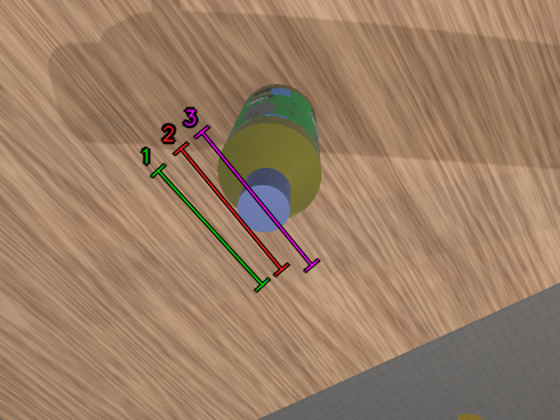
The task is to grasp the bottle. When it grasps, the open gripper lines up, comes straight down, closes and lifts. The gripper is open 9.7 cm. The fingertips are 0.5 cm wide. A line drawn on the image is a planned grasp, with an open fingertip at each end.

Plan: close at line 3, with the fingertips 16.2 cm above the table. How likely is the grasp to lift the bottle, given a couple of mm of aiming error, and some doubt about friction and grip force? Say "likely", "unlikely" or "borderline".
likely
